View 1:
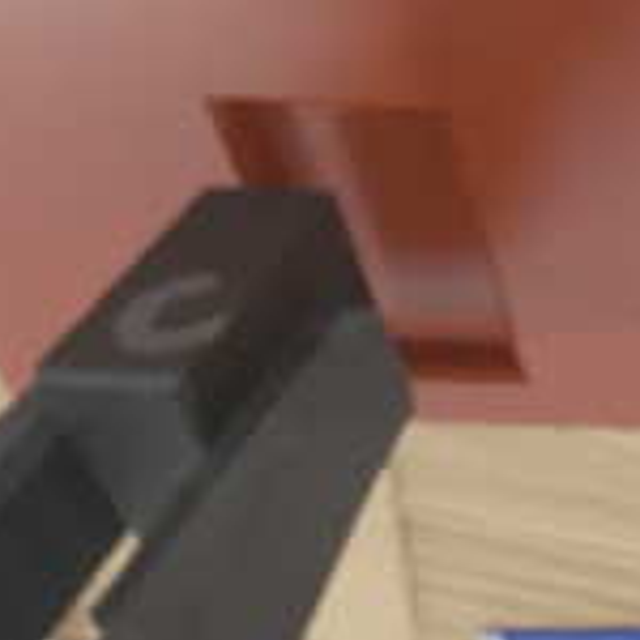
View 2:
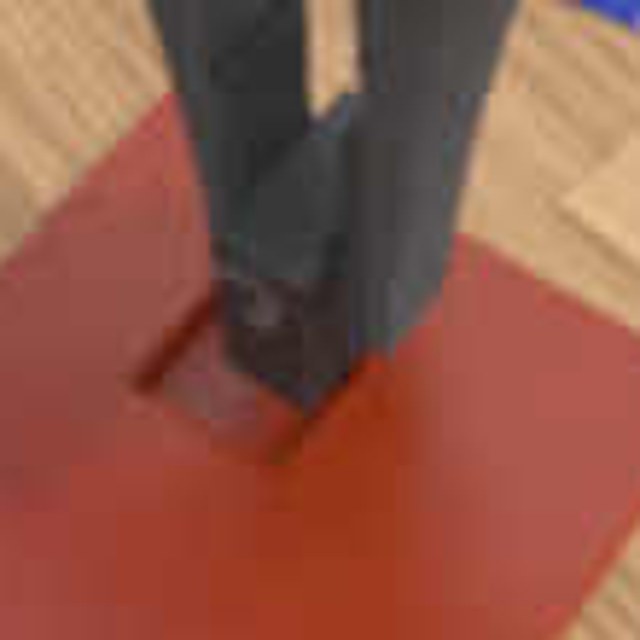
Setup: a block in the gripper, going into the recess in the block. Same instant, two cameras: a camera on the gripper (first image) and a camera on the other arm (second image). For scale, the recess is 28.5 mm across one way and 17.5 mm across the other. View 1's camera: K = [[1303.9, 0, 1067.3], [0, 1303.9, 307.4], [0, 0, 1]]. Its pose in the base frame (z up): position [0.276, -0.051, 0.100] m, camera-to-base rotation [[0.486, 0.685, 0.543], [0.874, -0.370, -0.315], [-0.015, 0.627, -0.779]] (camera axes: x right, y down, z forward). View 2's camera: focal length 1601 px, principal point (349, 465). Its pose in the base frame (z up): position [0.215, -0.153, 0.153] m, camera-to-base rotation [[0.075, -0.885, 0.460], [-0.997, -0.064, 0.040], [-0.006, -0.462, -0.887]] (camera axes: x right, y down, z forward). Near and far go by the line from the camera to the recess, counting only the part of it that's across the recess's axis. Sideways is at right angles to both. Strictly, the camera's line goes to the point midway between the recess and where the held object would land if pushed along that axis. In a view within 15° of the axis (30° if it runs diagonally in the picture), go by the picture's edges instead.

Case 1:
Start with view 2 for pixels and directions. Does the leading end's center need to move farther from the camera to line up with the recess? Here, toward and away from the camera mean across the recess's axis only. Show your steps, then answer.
View 2: leading end at (328, 321), recess at (285, 326)
View 1: leading end at (317, 285), recess at (379, 252)
Let g be the gap along the axis, d the offset away from view 2's camera, and s the offset to the right in view 2
s ≈ 4.6 mm
In view 2 it looks 0.1 mm out along the axis: 0.54 g + 0.84 d - 0.02 s = 0.1
In view 1 it looks -2.5 mm across the axis (right is positive): 0.98 d - 0.19 s = -2.5
Solving: g = 2.9 mm, d = -1.7 mm
Final answer: Yes
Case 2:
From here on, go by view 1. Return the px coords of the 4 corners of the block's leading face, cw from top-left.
(224, 188), (332, 192), (400, 372), (304, 368)
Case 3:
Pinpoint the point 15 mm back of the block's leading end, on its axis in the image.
(228, 403)
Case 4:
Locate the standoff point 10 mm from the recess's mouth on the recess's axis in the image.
(328, 324)
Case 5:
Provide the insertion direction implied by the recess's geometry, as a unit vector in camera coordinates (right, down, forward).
[0.02, -0.63, 0.78]
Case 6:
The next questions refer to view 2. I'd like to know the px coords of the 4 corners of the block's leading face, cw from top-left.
(349, 238), (416, 277), (306, 410), (237, 367)
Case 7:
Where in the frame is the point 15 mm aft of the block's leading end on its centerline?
(325, 237)
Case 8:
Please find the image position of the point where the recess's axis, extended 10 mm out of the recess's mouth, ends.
(281, 272)
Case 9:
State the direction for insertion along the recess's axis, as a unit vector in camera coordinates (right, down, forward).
[0.01, 0.46, 0.89]
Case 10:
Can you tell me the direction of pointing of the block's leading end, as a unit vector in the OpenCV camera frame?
[0.01, 0.46, 0.89]
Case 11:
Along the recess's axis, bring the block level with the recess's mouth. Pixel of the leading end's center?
(328, 337)
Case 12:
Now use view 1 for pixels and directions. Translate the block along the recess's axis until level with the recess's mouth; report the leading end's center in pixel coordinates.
(333, 264)
